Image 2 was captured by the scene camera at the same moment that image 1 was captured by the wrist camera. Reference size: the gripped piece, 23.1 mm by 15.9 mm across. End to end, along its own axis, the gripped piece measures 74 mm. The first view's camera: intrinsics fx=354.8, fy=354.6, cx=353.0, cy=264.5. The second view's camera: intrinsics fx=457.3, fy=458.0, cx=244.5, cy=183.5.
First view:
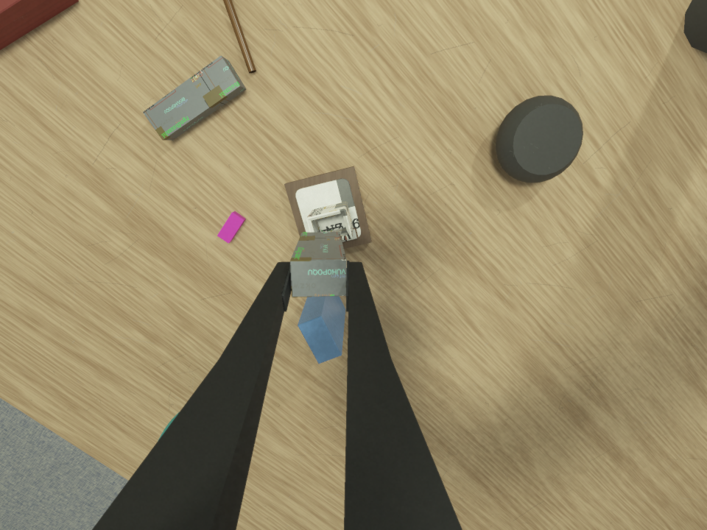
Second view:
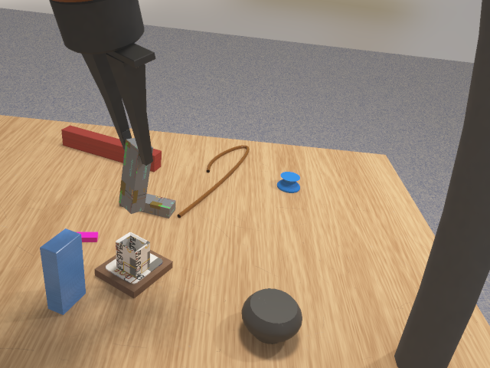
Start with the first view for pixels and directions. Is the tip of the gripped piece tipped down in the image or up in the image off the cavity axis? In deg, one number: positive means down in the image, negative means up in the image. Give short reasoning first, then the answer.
Tip at (321, 244)
50 mm back along its center line: (319, 264)
If it were straight, that would be at (310, 271)
The difference has a component of 7.2 px up in the image
At about 1.95 px/mm, that's 7.2 / 1.95 = 3.7 mm
Its tail end leans asin(3.7 / 50) = 4° that way, so its tip points down in the image
Final answer: 4
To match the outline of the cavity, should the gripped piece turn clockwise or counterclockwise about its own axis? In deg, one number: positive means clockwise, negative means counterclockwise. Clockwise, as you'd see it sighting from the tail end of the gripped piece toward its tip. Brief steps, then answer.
Across its tip, its midline runs from (302, 245) to (339, 244)
Matched to the cavity, that would run from (303, 249) to (339, 240)
So it's rolled about 14° clockwise
Final answer: -14
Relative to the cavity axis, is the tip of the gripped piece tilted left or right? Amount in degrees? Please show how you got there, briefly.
Tip at (321, 244)
50 mm back along its center line: (319, 264)
If it were straight, that would be at (310, 271)
The difference has a component of 9.4 px right
At about 2.06 px/mm, that's 9.4 / 2.06 = 4.6 mm
Its tail end leans asin(4.6 / 50) = 5° that way, so its tip points left
Final answer: Left, 5°
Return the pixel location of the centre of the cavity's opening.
(329, 228)
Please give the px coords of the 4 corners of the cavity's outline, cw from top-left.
(310, 221), (342, 213), (347, 235), (316, 242)
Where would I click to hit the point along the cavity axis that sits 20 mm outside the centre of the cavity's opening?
(326, 234)
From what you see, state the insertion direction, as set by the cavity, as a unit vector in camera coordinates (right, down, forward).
[0.01, -0.32, 0.95]
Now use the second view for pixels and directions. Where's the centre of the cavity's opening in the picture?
(132, 241)
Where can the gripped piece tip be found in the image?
(131, 206)
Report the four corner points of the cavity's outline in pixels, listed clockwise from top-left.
(119, 241), (130, 234), (146, 242), (135, 249)
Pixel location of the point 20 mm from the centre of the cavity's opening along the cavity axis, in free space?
(132, 226)
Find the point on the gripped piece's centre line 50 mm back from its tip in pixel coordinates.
(136, 165)
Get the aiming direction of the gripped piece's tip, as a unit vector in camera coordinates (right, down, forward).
[-0.23, 0.84, 0.49]
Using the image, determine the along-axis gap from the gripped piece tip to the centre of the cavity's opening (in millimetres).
45.1 mm
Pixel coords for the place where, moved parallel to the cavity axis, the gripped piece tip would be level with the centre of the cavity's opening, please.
(131, 241)
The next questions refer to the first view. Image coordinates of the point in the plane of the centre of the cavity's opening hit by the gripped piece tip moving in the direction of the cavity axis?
(327, 228)
